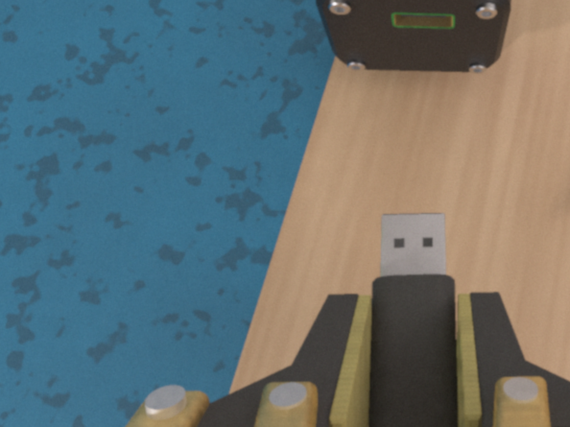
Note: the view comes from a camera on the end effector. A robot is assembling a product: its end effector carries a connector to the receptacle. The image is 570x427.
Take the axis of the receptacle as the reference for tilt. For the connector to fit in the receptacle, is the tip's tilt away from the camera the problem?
Yes
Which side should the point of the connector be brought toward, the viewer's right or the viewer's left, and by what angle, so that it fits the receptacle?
The viewer's right, 2°
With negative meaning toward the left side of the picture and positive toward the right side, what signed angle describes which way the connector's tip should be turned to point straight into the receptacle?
+2°
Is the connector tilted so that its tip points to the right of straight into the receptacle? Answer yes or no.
no
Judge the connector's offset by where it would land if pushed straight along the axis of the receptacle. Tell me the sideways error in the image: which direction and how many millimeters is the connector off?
Left, 0.9 mm
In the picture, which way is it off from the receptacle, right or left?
left
